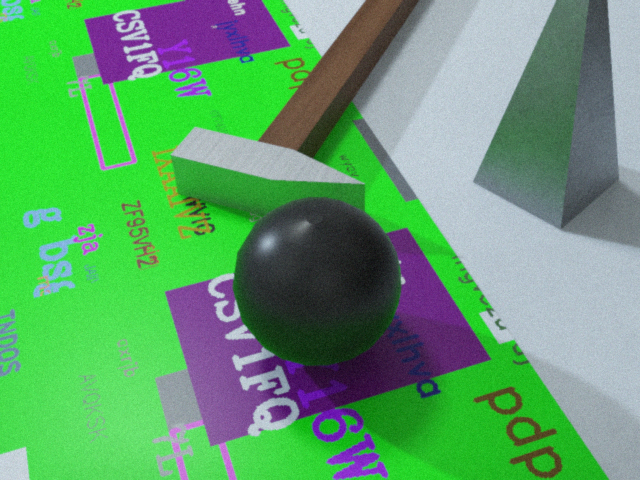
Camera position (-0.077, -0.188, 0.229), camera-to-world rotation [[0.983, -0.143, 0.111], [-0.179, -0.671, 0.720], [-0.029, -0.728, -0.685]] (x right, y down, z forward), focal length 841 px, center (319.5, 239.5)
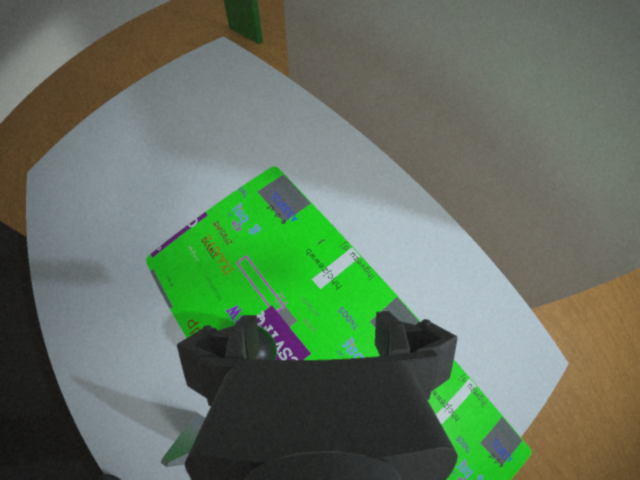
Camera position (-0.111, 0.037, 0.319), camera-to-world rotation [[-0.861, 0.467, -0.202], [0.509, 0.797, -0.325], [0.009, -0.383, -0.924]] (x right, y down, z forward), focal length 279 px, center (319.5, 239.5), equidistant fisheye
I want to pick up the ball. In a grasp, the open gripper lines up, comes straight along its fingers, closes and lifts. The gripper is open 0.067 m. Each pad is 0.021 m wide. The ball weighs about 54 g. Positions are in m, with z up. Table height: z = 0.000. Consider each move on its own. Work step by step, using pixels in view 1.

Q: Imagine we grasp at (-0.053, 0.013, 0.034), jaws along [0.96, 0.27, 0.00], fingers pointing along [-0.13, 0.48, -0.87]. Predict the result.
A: Open fingertips: (205, 285) and (387, 220)
Their height above the table: 0.034 m
Way in: clear.
The fingers overlap it by 0.027 m from their tips.
Width at the pads: 0.055 m
Once gripped, the pads press on it about 10° from head-on.
Weight: about 54 g
Center of mass: (317, 281)
The pads can hold that.
Answer: It's held firmly, and lifts cleanly.

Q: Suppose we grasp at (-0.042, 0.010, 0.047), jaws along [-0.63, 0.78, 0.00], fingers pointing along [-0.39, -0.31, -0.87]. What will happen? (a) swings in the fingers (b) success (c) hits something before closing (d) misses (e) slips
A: Open fingertips: (258, 182) and (418, 270)
Their height above the table: 0.047 m
Way in: clear.
The fingers overlap it by 0.006 m from their tips.
They meet a corner or a slope.
That's too steep for friction to hold.
Answer: e

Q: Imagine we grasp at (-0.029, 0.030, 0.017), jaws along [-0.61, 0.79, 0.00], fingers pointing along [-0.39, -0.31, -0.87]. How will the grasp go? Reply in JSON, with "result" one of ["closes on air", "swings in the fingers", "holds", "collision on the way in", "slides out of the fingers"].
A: Open fingertips: (293, 206) and (434, 288)
Their height above the table: 0.017 m
Way in: a finger hits the hammer at (317, 179).
Answer: {"result": "collision on the way in"}

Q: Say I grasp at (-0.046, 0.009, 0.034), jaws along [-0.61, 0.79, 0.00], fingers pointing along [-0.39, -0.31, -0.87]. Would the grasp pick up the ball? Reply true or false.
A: Open fingertips: (251, 215) and (402, 306)
Their height above the table: 0.034 m
Way in: clear.
The fingers overlap it by 0.020 m from their tips.
Width at the pads: 0.053 m
Once gripped, the pads press on it about 15° from head-on.
Weight: about 54 g
Center of mass: (317, 281)
The pads can hold that.
Answer: true
